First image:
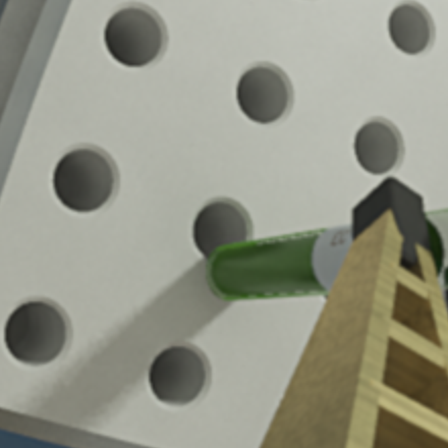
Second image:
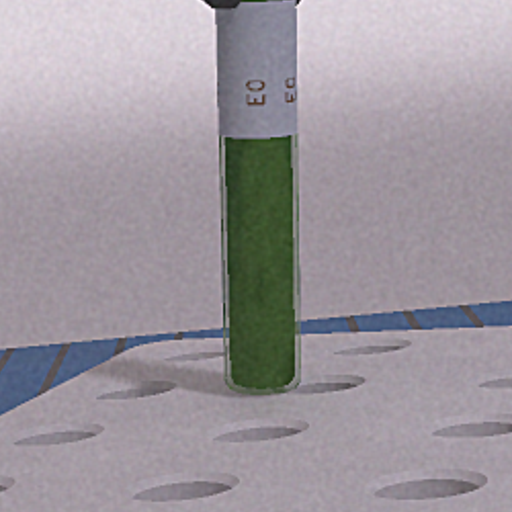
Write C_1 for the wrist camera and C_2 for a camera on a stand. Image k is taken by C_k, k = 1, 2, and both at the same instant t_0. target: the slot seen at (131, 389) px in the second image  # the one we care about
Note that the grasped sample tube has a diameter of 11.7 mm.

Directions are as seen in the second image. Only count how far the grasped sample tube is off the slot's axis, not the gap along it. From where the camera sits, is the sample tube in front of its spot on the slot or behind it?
in front
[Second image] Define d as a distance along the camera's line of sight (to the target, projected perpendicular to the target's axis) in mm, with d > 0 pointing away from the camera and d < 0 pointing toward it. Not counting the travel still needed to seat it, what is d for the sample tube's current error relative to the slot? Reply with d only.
-11.6
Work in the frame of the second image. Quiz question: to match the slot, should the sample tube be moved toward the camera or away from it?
Away from it
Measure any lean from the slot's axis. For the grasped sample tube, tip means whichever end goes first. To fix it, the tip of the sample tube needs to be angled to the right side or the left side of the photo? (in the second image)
It needs to be angled to the right side.
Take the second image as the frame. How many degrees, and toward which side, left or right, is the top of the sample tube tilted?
4 degrees, right
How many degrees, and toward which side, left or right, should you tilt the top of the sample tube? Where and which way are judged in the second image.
4 degrees, left
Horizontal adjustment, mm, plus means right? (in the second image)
-20.5 mm
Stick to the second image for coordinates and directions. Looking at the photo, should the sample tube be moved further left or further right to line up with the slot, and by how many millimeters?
Further left, 20.5 mm
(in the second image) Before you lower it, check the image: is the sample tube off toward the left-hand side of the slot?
No
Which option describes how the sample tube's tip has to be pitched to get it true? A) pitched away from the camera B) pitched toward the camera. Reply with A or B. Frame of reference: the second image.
B
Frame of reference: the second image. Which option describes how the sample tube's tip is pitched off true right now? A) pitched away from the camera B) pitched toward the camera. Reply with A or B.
A
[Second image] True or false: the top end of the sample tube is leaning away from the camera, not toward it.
False
